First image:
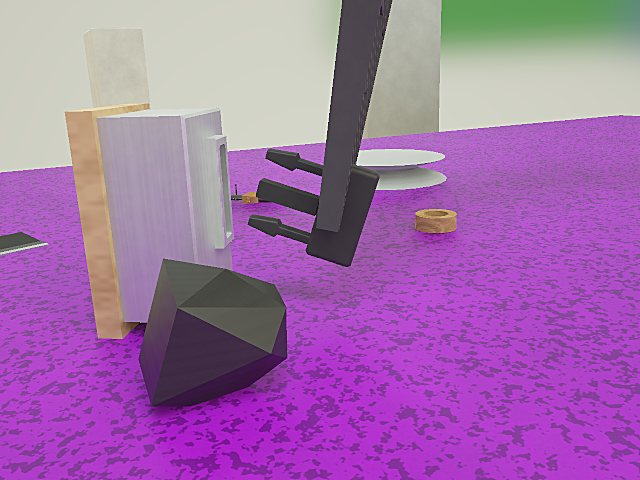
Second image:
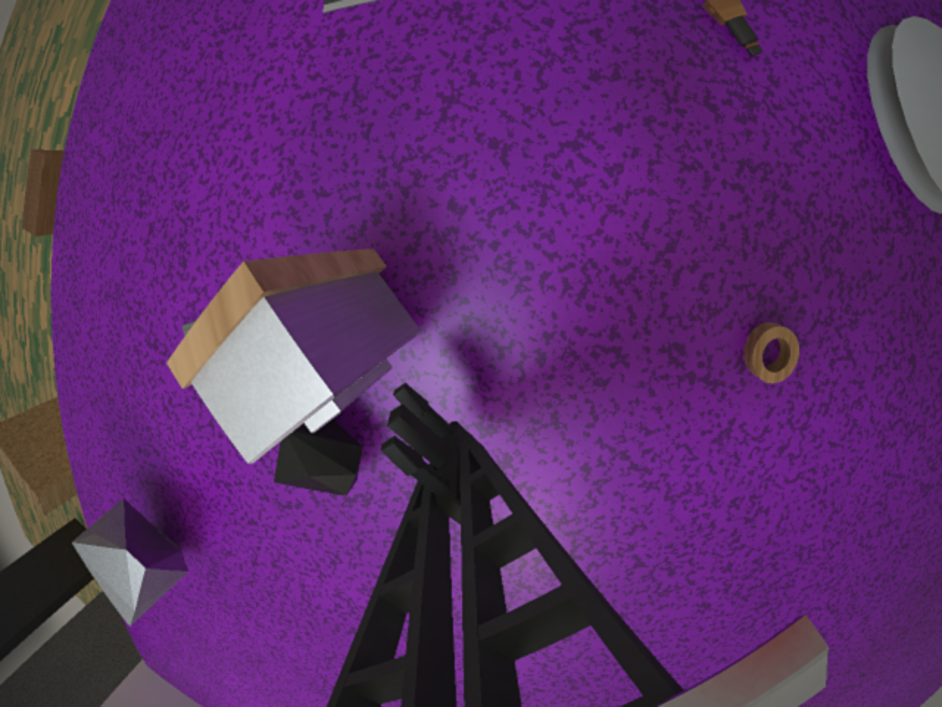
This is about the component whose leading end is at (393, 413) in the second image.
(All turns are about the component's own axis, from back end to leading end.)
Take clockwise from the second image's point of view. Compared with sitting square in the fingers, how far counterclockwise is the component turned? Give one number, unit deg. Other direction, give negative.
-8

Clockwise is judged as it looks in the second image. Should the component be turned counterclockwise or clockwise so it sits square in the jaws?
counterclockwise

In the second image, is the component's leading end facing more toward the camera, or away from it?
toward

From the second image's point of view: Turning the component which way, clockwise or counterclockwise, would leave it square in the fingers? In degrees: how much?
counterclockwise, 8°
